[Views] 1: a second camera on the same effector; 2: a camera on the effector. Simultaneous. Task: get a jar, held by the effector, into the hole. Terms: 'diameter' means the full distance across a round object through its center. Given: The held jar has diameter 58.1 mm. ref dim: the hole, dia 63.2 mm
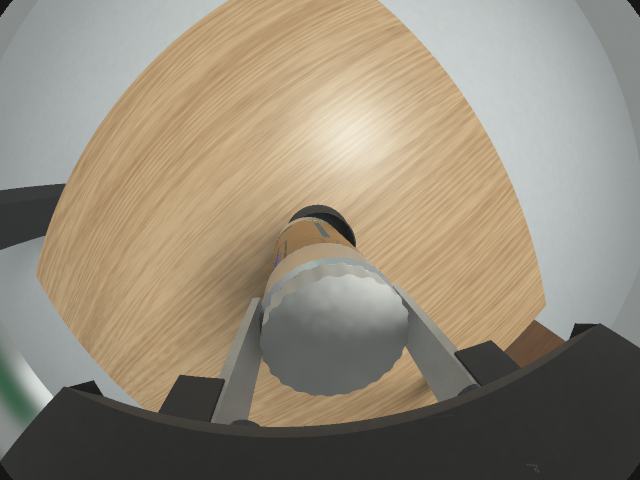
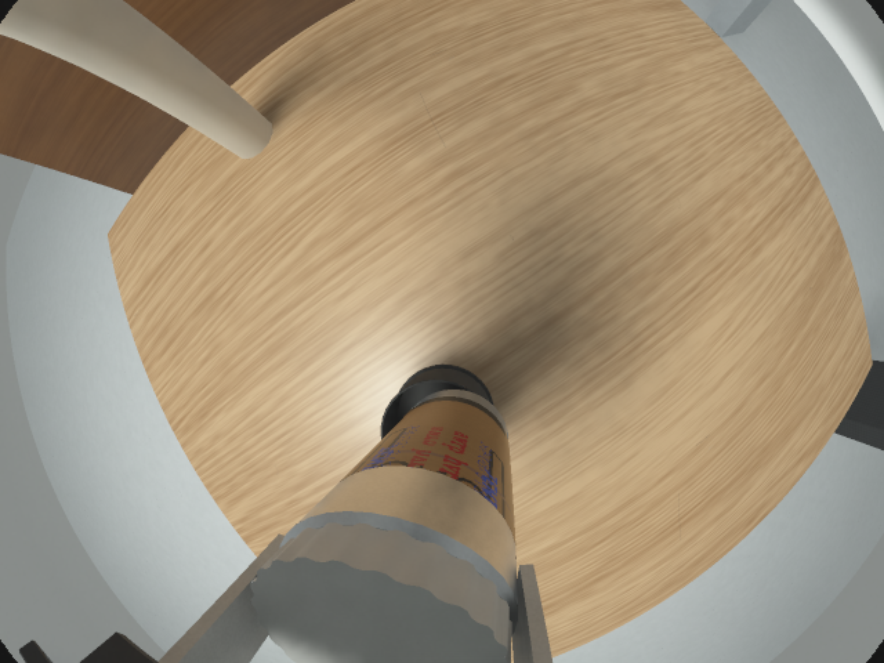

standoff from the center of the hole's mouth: 3.9 mm
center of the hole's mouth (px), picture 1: (320, 247)
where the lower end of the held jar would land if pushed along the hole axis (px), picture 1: (308, 248)
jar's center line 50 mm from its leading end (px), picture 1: (314, 268)
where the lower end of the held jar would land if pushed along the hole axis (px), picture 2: (455, 437)
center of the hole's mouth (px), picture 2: (436, 436)

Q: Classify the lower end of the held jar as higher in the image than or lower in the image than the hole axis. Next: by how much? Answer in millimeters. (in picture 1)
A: lower, 0.7 mm
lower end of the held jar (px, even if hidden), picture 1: (308, 249)

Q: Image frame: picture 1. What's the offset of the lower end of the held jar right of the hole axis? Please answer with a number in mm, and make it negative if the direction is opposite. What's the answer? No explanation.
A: -10.5
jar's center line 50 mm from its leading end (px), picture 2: (440, 480)
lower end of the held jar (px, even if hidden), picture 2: (455, 439)
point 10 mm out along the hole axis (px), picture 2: (434, 442)
